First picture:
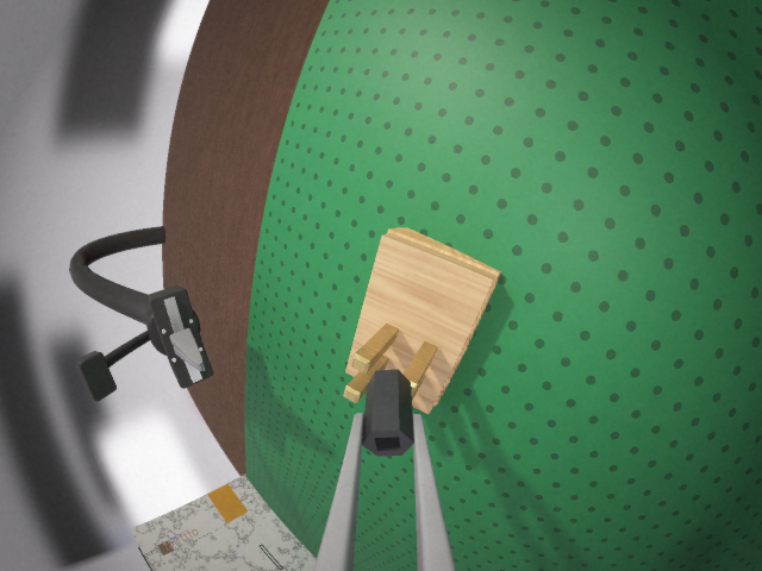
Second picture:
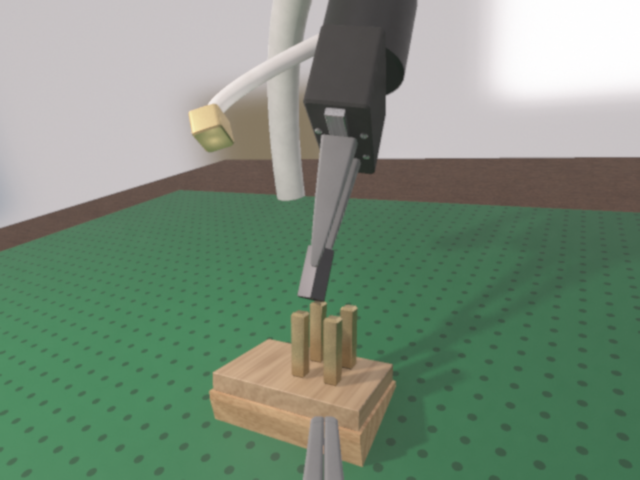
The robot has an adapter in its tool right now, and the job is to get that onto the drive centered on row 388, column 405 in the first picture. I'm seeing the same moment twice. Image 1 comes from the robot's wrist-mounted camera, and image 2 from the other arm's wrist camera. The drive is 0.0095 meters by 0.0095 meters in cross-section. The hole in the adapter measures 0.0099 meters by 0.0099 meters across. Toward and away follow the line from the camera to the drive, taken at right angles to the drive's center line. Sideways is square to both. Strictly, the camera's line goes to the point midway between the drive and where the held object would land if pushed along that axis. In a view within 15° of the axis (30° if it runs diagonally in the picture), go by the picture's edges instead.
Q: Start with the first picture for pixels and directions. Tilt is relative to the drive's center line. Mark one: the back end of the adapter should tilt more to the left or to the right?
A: left
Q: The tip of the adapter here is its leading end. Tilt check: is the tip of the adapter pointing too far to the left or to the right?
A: left
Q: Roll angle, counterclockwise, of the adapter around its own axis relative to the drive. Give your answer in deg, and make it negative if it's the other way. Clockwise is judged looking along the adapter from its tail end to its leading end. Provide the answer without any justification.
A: 21
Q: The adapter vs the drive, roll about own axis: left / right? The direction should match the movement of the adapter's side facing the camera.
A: Left
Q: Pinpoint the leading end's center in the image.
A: x=388, y=383
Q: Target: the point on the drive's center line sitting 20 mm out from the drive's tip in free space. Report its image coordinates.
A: x=390, y=412
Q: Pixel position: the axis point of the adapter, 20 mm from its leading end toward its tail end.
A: x=388, y=413
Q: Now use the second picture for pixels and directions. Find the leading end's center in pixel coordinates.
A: x=311, y=299
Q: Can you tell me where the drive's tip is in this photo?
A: x=318, y=302
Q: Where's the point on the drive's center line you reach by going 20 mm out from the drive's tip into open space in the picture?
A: x=318, y=275
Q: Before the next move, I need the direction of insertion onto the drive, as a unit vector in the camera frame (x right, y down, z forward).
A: [-0.01, 0.99, 0.14]
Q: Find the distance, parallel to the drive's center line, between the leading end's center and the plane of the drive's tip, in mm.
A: 4 mm
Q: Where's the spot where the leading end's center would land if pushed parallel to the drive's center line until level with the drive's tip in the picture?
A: x=311, y=304
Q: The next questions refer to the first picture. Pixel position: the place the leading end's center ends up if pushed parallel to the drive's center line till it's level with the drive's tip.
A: x=391, y=379
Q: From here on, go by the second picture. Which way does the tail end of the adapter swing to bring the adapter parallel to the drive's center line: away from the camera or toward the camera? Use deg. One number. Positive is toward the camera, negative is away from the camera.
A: 20
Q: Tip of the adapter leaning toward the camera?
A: Yes
